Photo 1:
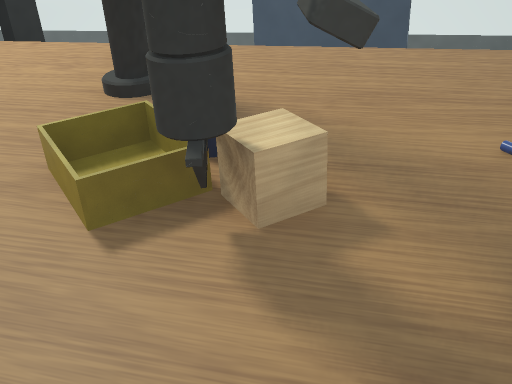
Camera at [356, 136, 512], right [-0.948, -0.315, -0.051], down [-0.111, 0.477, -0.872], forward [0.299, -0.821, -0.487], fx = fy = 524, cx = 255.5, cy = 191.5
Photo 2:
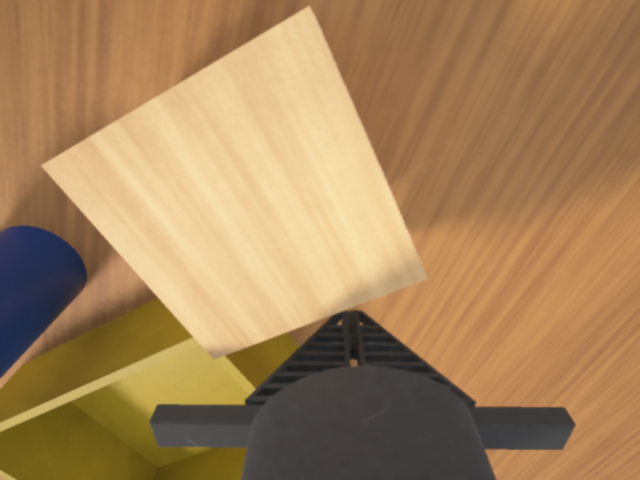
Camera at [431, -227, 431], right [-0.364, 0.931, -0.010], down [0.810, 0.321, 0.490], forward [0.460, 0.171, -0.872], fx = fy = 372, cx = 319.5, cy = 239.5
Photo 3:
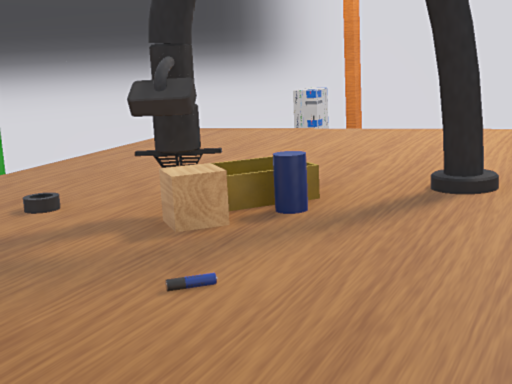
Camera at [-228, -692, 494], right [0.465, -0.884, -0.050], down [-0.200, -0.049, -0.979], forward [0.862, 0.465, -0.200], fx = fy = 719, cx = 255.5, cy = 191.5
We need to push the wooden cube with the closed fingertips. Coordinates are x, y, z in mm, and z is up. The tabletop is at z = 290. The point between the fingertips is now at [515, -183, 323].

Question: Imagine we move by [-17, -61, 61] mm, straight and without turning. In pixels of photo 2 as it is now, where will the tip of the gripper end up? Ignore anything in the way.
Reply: [100, 373]

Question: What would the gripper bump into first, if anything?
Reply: The wooden cube
